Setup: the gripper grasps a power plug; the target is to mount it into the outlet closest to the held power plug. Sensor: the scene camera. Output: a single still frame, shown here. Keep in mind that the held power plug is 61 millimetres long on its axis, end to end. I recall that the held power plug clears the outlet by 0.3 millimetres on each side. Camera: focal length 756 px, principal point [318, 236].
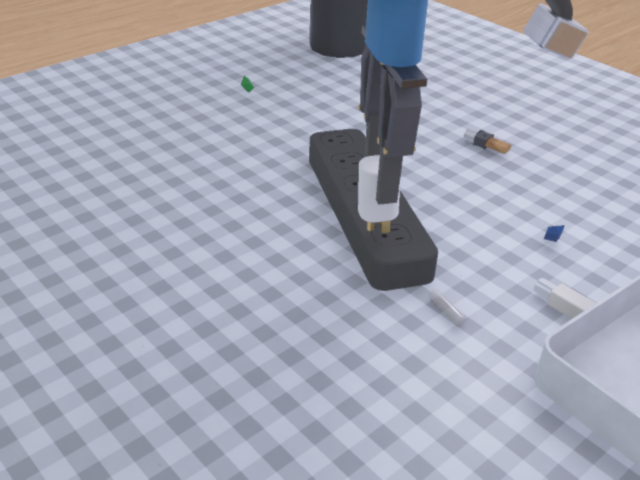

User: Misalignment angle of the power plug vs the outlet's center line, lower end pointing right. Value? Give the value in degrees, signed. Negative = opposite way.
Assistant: 2.3
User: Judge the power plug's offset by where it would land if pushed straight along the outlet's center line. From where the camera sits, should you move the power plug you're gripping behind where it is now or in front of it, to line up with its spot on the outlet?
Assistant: Behind
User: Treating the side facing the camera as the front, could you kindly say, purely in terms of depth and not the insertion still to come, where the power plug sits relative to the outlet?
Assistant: In front of it
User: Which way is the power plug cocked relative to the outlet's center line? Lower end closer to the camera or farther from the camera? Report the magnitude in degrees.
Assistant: 1.1° farther
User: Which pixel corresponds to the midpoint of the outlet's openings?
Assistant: [391, 234]
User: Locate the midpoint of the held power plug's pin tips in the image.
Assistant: [377, 228]
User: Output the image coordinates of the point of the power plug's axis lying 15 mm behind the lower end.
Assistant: [378, 213]
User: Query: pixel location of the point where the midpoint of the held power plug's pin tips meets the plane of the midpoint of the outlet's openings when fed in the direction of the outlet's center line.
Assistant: [376, 236]
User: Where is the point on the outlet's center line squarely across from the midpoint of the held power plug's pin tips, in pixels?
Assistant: [392, 227]
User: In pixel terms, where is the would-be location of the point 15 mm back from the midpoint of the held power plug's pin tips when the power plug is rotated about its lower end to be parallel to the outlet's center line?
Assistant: [378, 213]
